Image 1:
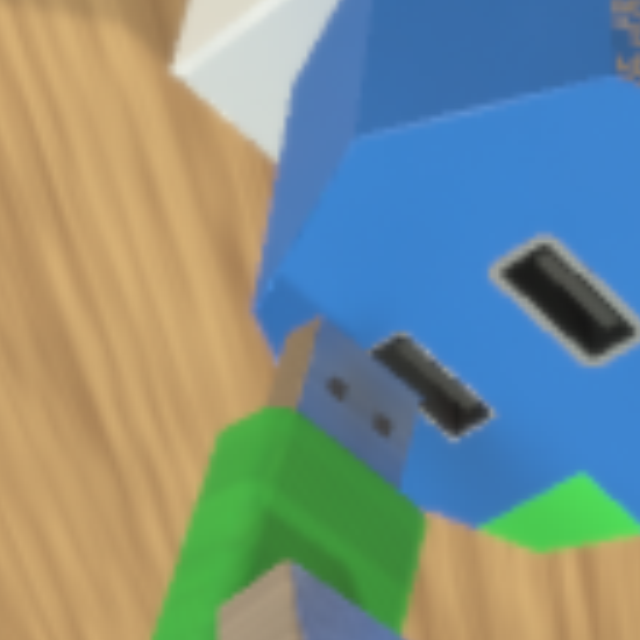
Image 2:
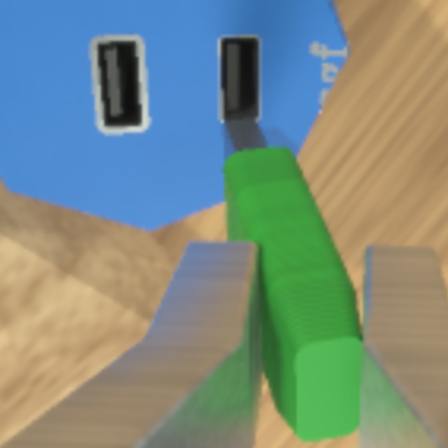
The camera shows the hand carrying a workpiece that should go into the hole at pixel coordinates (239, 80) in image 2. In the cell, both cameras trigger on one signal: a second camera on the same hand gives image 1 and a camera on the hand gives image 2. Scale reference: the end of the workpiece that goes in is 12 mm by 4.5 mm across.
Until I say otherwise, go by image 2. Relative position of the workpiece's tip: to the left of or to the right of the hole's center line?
Left
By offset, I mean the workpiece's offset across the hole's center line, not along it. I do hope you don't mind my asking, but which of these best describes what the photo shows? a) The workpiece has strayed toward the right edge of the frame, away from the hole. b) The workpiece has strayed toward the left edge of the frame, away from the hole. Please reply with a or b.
b
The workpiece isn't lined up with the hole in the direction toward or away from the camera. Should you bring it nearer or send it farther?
Nearer
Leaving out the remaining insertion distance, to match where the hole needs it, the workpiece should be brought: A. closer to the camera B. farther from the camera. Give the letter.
A
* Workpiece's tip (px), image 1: [355, 365]
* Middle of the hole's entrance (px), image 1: [428, 386]
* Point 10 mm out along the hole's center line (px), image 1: [421, 469]
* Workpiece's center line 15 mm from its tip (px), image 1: [316, 506]
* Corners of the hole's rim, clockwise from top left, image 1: [360, 358], [402, 332], [495, 413], [453, 437]
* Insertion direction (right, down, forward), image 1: [0.12, -0.70, 0.71]
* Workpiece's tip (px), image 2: [241, 157]
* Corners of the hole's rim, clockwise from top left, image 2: [220, 38], [258, 37], [258, 120], [222, 121]
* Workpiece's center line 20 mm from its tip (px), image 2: [274, 245]
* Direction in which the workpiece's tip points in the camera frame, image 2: [-0.22, -0.67, 0.71]
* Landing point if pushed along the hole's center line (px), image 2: [239, 139]
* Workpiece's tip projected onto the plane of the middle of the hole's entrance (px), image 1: [359, 325]
